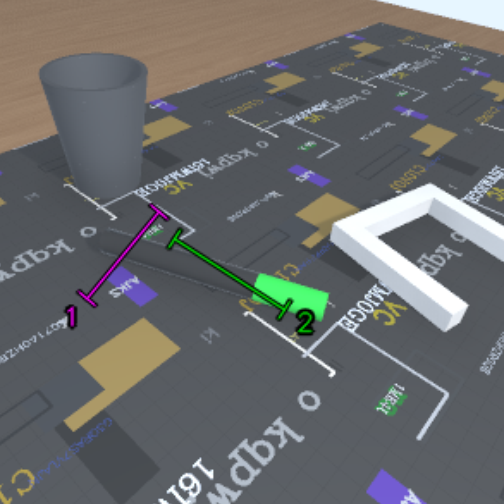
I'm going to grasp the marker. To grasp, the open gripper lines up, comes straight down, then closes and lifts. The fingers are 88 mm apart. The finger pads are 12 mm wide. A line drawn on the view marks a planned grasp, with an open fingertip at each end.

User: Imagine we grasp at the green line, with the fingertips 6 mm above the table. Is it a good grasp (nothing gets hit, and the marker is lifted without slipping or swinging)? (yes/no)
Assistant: no
